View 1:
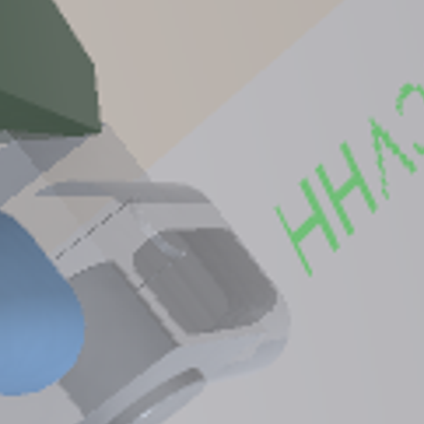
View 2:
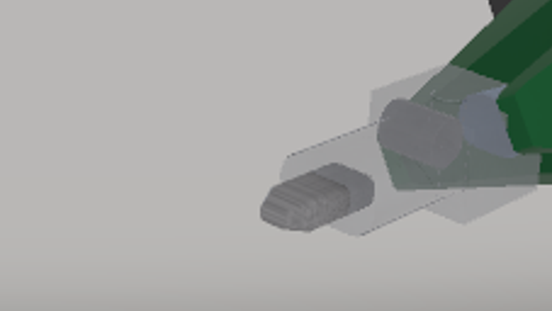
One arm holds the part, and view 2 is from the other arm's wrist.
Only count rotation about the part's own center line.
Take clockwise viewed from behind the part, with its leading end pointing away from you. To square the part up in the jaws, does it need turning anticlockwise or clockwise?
Clockwise
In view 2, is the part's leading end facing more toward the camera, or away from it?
Toward
